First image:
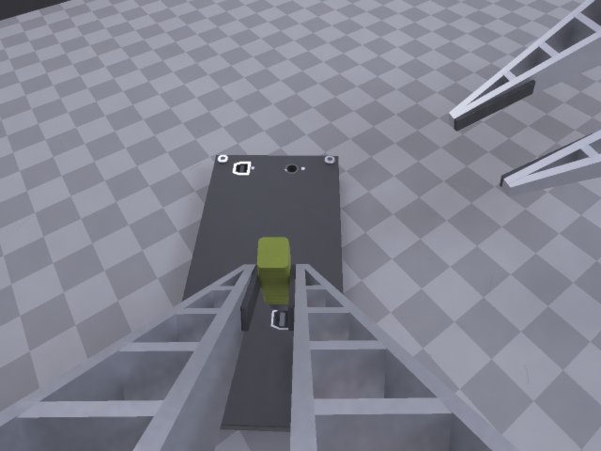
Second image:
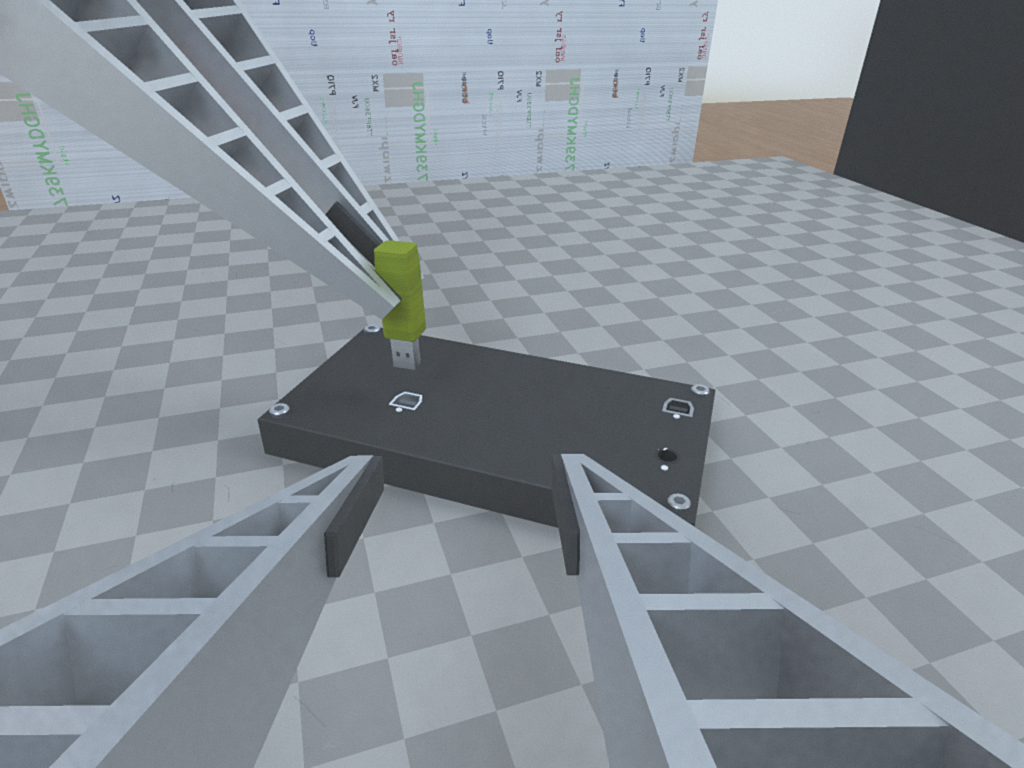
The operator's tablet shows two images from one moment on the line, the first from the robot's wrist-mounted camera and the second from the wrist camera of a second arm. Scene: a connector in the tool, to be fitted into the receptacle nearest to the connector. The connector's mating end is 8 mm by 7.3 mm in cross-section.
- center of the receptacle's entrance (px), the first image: (282, 318)
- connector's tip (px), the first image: (279, 301)
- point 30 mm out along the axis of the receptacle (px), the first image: (277, 290)
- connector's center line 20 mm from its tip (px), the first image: (276, 281)
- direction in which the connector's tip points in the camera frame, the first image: [0.00, 0.55, 0.83]
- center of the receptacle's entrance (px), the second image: (407, 400)
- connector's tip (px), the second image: (408, 363)
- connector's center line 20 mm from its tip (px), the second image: (403, 312)
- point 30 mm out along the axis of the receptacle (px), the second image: (401, 326)
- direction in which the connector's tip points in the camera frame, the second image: [0.01, 0.84, 0.54]
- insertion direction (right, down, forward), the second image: [-0.02, 0.85, 0.53]
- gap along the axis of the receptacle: 15.6 mm
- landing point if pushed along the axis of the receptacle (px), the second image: (411, 401)
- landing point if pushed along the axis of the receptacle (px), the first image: (282, 315)
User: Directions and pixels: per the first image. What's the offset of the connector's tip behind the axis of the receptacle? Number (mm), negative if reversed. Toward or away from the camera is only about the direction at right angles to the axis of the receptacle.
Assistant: 1.6
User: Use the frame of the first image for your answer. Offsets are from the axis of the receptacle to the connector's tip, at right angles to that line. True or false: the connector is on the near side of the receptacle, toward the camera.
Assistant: False
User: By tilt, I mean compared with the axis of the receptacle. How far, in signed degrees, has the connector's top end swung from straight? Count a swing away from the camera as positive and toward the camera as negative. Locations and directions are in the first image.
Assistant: -1.7°
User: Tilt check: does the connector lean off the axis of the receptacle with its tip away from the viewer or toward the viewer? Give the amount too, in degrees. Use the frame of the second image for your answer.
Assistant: 0.5 degrees away
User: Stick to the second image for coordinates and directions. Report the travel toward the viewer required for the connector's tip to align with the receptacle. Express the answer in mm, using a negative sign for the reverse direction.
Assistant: -0.6
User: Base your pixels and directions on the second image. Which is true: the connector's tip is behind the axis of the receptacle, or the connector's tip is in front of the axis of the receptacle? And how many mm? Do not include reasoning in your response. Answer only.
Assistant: 0.6 mm in front
